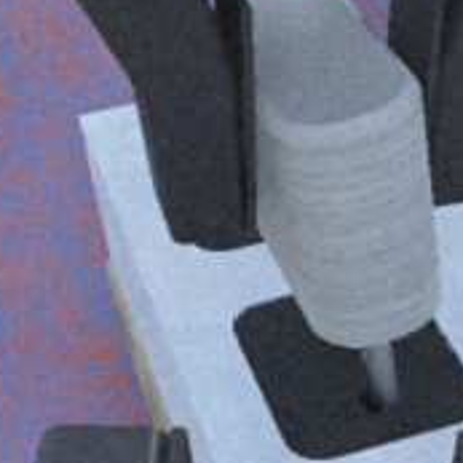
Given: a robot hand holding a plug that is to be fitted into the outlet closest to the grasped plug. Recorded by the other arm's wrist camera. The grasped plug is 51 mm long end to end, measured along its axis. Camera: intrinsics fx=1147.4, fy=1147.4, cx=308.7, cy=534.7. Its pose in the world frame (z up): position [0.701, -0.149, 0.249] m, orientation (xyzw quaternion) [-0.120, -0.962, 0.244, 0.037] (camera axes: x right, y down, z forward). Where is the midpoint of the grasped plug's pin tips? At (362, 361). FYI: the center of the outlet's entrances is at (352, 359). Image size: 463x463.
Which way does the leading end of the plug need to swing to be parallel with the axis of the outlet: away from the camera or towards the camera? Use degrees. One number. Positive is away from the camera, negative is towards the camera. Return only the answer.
-1
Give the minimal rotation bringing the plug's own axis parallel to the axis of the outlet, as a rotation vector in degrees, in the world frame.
[-1, -6, -1]
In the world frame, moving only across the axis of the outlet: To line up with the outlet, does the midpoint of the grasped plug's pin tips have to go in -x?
no
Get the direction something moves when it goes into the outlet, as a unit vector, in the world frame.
[-0.02, 0.22, -0.98]
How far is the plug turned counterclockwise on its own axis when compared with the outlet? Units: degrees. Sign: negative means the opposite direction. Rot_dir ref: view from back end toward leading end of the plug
0
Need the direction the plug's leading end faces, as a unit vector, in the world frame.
[-0.13, 0.24, -0.96]
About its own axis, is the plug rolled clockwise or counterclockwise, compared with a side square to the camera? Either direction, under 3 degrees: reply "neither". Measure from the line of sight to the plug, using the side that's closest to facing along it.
counterclockwise
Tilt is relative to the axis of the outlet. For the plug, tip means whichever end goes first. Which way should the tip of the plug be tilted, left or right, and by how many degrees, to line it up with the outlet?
Left, 6 degrees
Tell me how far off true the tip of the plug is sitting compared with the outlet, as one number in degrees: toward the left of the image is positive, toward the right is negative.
-6°
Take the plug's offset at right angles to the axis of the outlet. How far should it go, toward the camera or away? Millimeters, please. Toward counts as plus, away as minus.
-1.1 mm
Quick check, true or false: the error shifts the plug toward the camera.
True
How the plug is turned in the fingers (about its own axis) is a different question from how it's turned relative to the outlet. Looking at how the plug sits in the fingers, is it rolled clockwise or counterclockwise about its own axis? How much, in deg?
counterclockwise, 2 degrees
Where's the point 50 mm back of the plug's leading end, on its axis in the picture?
(307, 54)
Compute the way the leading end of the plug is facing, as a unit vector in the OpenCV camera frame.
[0.17, 0.63, 0.75]
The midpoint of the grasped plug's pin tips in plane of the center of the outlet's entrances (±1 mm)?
yes
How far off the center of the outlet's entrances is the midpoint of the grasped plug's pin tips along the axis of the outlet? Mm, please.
0.5 mm
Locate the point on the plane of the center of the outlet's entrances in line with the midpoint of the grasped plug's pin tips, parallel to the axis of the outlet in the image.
(362, 363)
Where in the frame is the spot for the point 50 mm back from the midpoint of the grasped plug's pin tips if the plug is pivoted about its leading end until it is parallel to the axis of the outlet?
(353, 47)
